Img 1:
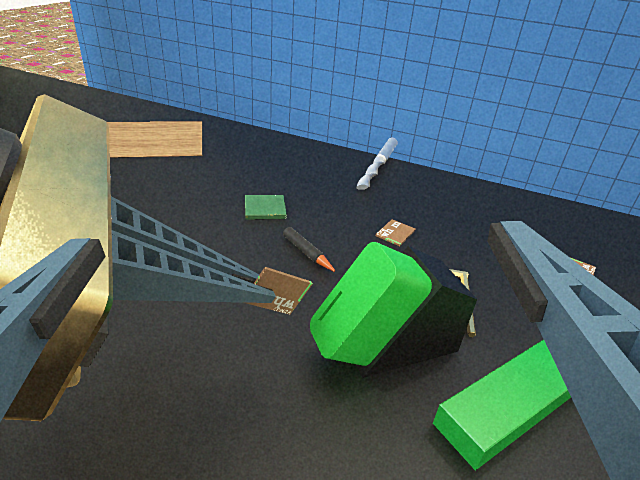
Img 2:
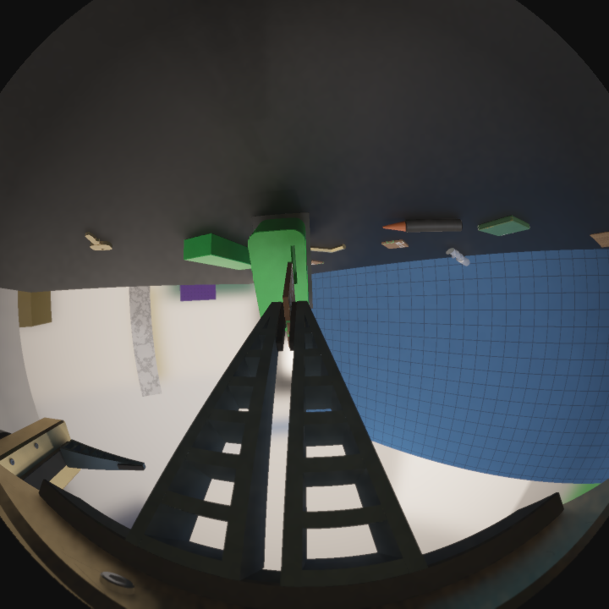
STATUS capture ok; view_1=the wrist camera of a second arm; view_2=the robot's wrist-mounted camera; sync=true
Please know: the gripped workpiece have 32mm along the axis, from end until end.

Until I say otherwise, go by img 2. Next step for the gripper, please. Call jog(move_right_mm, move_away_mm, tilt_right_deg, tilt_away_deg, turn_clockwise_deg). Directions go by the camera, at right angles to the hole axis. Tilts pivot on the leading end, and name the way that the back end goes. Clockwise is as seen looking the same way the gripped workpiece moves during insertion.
jog(0.1, 0.0, 0, 0, 0)
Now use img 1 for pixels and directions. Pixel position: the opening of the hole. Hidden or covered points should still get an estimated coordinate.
(330, 306)
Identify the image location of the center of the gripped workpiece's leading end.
(300, 298)
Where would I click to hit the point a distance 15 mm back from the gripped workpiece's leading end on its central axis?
(279, 292)
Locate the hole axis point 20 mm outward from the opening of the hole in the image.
(304, 299)
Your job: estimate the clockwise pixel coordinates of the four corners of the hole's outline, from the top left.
(340, 290), (342, 293), (319, 322), (318, 319)
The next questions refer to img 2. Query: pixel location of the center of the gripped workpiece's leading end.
(291, 283)
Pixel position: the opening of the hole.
(294, 265)
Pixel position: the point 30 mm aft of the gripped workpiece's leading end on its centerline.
(288, 321)
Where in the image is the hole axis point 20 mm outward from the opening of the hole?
(292, 281)
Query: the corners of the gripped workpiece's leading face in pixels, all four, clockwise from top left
(287, 261), (292, 261), (295, 304), (291, 304)
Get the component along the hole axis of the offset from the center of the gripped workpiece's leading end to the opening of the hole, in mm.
22.5 mm
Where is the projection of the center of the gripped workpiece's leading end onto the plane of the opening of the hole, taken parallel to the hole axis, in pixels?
(293, 265)
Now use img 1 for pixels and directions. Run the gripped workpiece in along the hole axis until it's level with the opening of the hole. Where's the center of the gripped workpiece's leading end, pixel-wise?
(330, 306)
